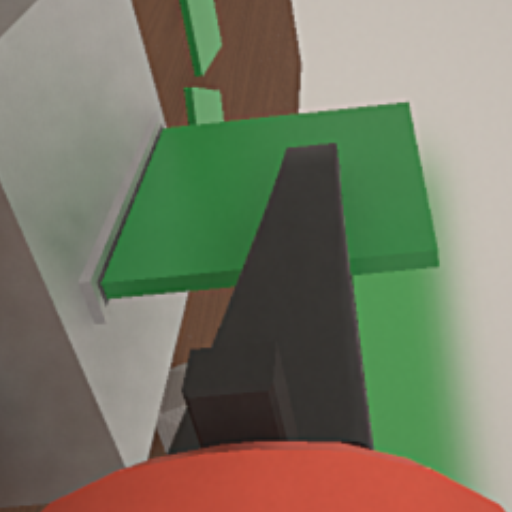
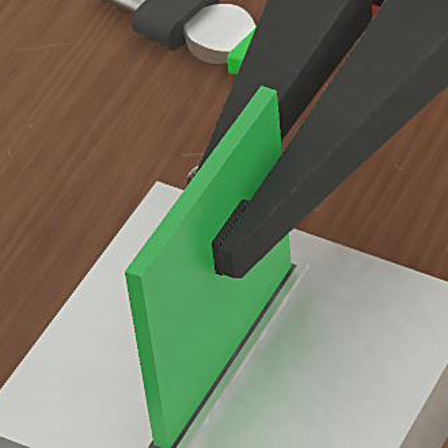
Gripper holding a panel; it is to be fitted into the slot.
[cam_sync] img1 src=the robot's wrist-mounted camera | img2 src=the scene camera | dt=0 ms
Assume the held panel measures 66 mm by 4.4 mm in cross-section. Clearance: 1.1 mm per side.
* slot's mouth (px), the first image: (138, 201)
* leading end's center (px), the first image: (138, 201)
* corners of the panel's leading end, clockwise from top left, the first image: (162, 128), (166, 141), (106, 299), (100, 283)
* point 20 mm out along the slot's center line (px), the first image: (219, 192)
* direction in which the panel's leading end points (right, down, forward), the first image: [-0.99, 0.10, 0.05]
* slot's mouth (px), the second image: (225, 352)
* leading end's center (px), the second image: (225, 352)
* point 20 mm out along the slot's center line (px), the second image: (219, 304)
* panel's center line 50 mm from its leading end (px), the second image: (209, 227)
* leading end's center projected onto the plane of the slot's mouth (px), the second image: (225, 352)
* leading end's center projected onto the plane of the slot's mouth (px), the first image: (138, 201)
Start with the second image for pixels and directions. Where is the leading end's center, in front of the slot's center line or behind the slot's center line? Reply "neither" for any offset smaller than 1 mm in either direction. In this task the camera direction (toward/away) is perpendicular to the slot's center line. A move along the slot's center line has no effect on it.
neither
